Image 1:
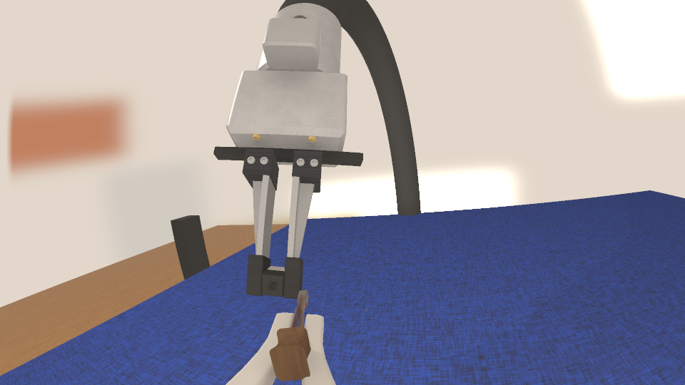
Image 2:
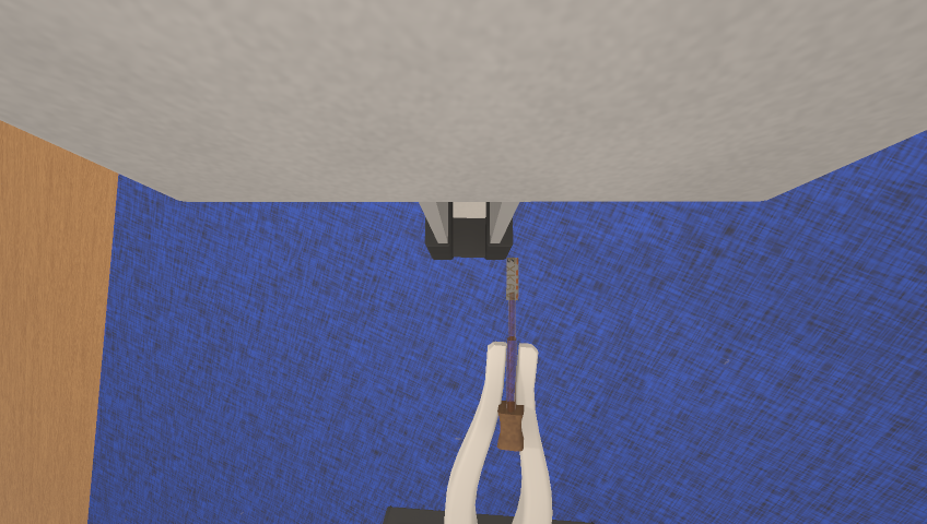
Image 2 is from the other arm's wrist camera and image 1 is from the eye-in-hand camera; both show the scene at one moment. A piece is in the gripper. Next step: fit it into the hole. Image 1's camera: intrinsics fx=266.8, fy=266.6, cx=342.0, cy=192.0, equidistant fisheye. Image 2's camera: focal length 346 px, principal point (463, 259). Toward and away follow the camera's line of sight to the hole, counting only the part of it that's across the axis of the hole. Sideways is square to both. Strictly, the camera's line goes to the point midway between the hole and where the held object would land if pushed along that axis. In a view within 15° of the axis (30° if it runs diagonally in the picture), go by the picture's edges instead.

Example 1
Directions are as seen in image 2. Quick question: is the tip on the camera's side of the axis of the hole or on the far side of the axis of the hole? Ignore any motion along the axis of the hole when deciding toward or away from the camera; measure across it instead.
far side
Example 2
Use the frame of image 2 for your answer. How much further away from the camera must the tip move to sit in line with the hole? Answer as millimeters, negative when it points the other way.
-4.3
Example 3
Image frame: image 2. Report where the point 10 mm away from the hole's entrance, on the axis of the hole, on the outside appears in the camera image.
(468, 283)
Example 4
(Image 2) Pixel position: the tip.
(512, 257)
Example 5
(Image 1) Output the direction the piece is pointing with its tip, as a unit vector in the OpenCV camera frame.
[-0.08, 0.09, 0.99]
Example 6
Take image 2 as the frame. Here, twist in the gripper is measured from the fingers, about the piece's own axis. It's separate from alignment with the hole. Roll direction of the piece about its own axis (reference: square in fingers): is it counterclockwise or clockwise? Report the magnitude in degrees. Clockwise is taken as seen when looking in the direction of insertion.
Can't tell exactly from this view: somewhere between 1° clockwise and 29° counterclockwise. I'd look again from closer, or from another side.
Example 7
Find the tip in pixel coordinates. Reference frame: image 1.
(303, 293)
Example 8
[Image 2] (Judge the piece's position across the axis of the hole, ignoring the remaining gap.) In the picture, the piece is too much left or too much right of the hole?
Too much right
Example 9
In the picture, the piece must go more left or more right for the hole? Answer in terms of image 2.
More left
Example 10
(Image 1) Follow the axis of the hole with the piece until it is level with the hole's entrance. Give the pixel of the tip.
(303, 293)
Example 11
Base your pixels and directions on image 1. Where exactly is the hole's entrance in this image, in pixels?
(272, 286)
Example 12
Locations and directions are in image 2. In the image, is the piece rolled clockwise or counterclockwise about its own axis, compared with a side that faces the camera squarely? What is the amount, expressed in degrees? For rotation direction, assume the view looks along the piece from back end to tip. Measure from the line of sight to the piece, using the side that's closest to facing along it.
Unclear from this view: probably between 13° clockwise and 31° counterclockwise. I'd look again from closer, or from another side.
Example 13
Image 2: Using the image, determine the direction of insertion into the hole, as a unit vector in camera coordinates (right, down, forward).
[0.01, -1.00, -0.02]
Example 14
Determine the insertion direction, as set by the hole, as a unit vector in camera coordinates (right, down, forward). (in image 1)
[-0.08, 0.09, 0.99]
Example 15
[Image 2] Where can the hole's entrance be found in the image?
(468, 257)
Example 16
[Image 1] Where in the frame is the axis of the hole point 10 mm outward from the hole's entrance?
(269, 290)
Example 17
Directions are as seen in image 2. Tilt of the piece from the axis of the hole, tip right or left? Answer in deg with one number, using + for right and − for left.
0
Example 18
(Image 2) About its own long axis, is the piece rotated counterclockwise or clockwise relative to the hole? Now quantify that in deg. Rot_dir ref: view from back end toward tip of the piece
Can't tell exactly from this view: somewhere between 9° clockwise and 21° counterclockwise. I'd look again from closer, or from another side.
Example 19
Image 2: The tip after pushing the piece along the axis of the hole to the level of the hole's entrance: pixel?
(512, 257)
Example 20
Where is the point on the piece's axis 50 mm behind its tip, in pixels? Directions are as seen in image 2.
(511, 385)
